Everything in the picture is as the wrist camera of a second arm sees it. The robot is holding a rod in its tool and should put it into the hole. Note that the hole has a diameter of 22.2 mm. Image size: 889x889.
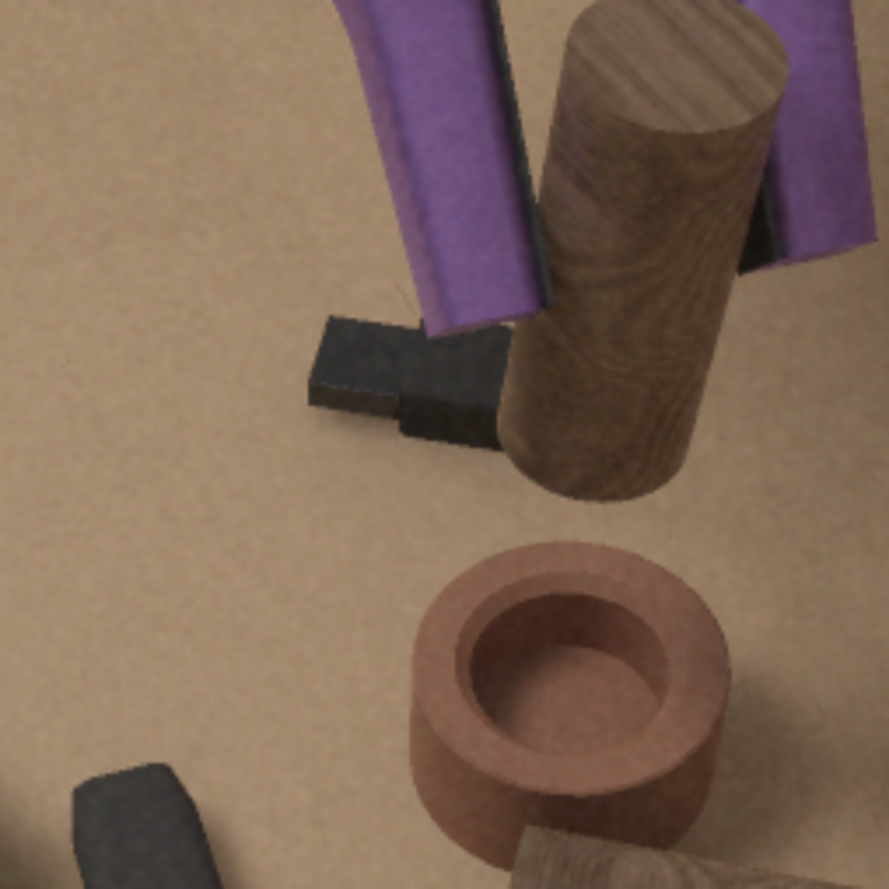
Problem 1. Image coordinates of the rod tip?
[593, 430]

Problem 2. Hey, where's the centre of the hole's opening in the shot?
[570, 662]

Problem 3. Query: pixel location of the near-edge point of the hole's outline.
[562, 743]

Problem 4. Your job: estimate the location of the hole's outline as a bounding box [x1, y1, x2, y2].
[470, 583, 671, 743]

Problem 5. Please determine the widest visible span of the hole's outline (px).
202 px

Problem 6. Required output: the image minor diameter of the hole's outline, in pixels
160 px

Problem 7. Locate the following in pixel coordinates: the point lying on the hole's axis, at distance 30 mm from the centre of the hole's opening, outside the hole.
[588, 487]

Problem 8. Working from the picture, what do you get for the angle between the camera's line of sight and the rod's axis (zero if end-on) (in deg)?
43.8°

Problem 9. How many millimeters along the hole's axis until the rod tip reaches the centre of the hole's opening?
34.1 mm

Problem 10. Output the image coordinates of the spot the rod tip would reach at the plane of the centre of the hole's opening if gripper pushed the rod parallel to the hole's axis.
[572, 633]

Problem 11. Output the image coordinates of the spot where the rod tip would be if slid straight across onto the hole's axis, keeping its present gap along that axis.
[591, 460]

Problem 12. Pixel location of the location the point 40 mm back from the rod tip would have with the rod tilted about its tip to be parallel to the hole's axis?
[623, 133]

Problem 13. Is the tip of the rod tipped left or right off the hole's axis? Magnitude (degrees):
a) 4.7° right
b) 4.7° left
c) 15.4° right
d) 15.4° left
b

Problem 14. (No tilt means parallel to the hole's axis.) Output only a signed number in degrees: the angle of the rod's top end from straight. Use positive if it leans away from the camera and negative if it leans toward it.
2.1

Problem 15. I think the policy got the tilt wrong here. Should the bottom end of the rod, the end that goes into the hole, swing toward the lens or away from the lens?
away

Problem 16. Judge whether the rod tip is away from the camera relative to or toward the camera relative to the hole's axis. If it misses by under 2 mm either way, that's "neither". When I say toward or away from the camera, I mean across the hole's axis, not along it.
Away
